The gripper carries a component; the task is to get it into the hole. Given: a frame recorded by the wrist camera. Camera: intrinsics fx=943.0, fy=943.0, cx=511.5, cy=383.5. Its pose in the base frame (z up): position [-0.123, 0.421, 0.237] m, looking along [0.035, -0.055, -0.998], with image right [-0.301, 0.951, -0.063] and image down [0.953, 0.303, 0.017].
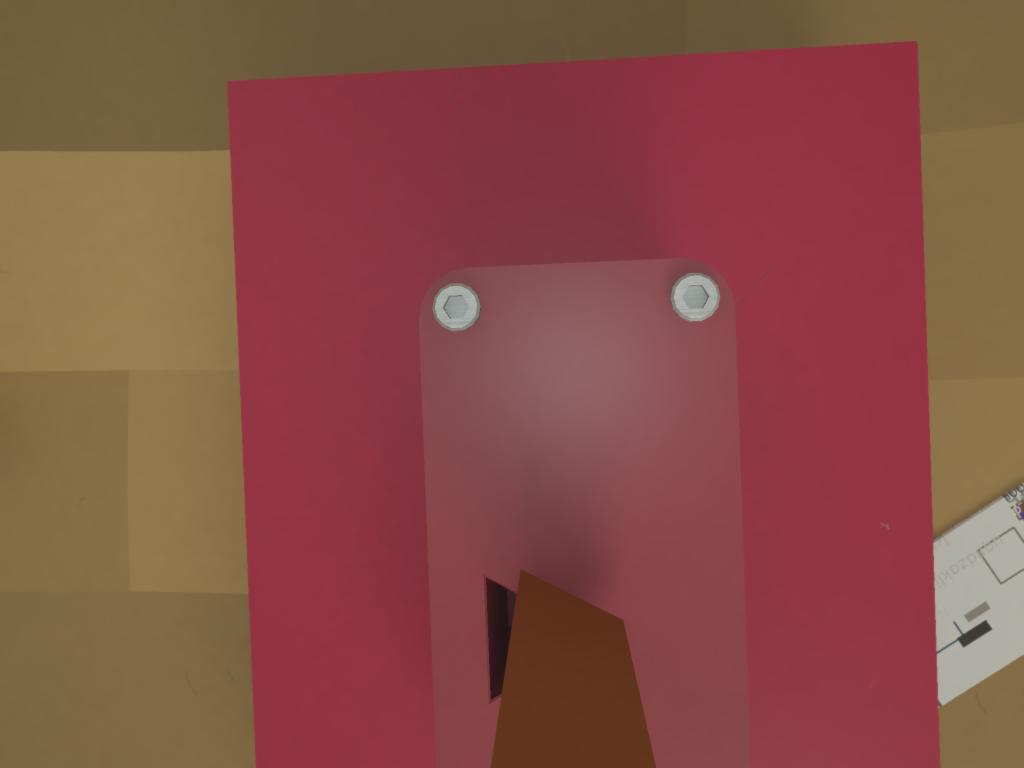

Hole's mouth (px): (523,638)
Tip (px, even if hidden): (557,622)
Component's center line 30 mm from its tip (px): (557,713)
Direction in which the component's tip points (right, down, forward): [0.05, -0.06, 1.00]
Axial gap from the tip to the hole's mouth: 3.3 mm
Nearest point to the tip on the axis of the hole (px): (522,645)
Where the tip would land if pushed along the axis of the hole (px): (557,615)
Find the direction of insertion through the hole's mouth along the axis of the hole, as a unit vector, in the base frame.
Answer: [0.00, 0.00, -1.00]
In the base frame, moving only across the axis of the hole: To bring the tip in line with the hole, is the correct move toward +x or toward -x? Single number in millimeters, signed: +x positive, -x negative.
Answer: 4.5
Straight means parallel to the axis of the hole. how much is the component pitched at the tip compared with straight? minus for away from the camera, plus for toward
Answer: +2°
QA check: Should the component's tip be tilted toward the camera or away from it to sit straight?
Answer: The tip should be tilted 2° away from the camera.
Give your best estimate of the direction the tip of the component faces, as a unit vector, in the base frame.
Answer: [-0.04, -0.03, -1.00]
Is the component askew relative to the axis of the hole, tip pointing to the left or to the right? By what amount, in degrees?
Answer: Left, 1°
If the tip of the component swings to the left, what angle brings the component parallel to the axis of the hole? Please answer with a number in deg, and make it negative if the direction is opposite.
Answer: -1
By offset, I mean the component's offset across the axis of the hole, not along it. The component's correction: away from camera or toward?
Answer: Away from the camera.
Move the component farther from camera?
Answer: Yes
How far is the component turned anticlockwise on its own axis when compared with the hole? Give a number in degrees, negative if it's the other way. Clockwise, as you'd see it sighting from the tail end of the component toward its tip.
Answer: 2
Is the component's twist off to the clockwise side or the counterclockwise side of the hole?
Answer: counterclockwise
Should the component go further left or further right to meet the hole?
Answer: left
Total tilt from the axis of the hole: 3°
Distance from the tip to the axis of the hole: 5.7 mm
